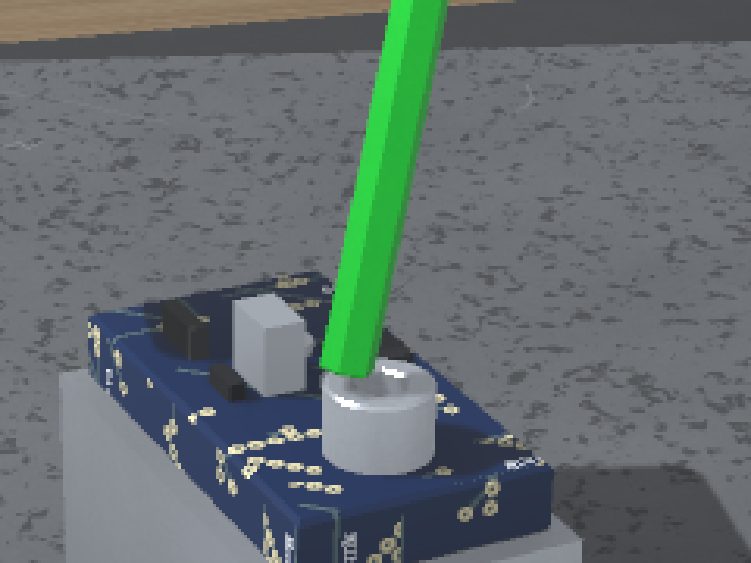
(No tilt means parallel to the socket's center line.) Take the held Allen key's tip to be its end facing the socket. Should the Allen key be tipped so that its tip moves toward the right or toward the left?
Its tip should move toward the right.

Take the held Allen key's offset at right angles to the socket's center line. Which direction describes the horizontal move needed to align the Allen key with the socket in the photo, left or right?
Right

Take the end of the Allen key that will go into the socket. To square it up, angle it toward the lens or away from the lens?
Away from the lens

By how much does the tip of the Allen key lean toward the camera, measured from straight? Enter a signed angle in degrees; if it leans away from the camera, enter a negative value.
15°

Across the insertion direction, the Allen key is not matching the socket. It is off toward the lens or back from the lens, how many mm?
Toward the lens, 1.7 mm.

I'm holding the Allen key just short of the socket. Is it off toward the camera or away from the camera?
It's off toward the camera.
